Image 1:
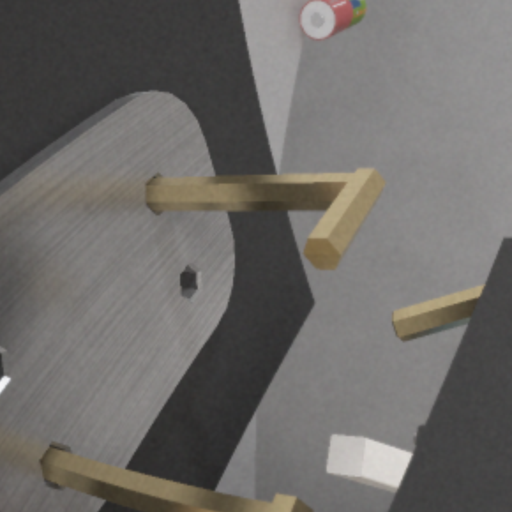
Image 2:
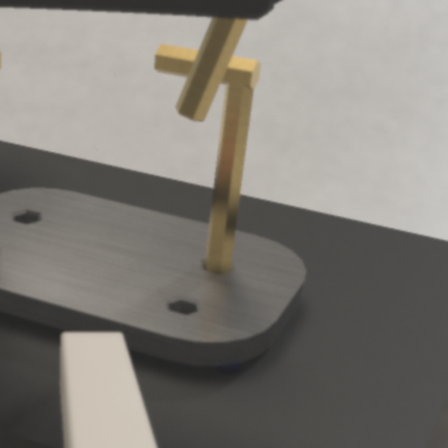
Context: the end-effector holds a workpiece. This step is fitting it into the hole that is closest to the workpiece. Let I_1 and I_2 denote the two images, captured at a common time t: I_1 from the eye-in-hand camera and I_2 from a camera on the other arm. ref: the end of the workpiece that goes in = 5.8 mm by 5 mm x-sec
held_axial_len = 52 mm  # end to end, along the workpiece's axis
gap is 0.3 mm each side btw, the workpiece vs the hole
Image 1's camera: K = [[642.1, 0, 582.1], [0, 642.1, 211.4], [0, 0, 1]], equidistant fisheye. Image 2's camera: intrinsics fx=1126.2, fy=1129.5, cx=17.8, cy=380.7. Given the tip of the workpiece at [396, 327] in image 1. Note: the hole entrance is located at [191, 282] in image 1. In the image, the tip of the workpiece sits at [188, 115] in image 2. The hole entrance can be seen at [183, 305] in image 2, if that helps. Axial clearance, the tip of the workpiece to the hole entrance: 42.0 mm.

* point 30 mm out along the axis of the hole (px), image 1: [324, 289]
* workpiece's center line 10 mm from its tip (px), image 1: [449, 311]
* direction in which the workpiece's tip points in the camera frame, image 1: [-0.96, 0.28, -0.07]
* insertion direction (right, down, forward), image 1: [-1.00, 0.00, 0.05]
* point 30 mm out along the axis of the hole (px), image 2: [198, 164]
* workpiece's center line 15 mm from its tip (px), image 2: [223, 33]
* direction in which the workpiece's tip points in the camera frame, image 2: [-0.32, 0.81, 0.50]
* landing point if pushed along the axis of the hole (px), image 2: [168, 322]
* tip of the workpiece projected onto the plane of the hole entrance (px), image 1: [204, 314]
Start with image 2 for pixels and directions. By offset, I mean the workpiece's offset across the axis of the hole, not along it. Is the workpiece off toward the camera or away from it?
toward
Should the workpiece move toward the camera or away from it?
away
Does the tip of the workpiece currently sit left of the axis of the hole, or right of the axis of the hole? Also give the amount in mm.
left, 3 mm
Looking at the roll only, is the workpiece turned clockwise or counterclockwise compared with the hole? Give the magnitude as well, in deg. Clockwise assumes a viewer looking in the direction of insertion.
counterclockwise, 2°
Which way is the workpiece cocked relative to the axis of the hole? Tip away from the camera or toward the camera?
toward
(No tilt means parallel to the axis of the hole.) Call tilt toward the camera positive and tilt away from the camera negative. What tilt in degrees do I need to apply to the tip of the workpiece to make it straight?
-6°
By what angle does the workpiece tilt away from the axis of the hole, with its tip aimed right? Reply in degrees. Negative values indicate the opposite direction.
-17
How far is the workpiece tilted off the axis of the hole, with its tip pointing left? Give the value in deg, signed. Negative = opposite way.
17
